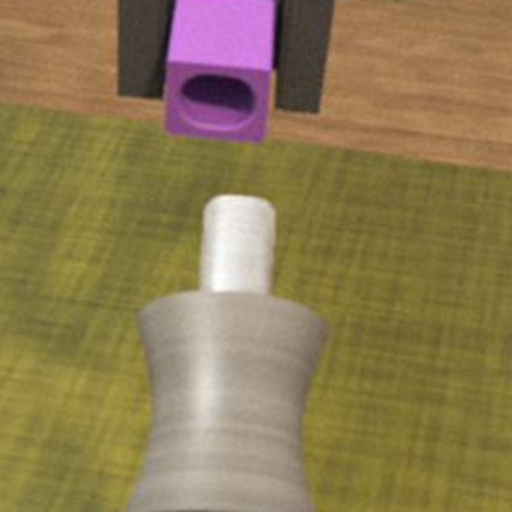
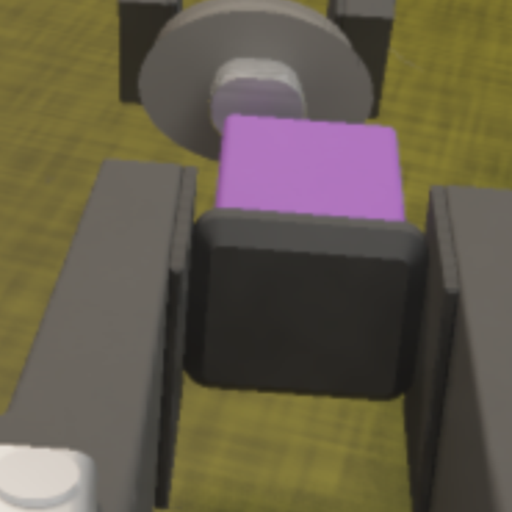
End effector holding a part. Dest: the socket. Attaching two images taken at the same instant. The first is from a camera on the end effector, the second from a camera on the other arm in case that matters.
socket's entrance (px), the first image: x=216, y=102
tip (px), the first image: x=240, y=211
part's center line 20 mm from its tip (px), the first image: x=232, y=339
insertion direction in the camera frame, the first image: [0.05, -0.78, 0.63]
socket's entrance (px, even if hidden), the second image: x=305, y=183
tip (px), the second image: x=257, y=110
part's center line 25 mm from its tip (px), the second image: x=255, y=83
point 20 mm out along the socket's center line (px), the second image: x=305, y=95
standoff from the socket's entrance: 21.2 mm
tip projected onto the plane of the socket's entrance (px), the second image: x=251, y=206
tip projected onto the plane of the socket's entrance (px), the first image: x=246, y=120

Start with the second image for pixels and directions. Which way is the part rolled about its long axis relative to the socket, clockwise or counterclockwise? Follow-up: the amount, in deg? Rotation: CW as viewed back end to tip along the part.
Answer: 0 degrees

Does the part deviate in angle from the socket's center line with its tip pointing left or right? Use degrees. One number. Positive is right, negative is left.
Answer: 1

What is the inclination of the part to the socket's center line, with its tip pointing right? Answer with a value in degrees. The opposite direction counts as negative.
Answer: 1

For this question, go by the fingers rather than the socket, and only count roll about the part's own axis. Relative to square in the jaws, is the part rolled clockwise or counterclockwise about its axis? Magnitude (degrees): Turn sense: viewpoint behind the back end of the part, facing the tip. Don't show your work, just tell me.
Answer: 1 degree counterclockwise

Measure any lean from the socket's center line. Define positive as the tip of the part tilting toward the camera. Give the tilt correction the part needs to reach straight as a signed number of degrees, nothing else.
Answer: -16

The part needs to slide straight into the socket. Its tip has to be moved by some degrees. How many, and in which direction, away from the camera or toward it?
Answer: 16 degrees, away from the camera.

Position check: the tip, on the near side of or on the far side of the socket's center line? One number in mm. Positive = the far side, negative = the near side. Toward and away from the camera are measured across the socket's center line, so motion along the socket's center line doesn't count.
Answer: 2.3

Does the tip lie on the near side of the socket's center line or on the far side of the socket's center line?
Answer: far side
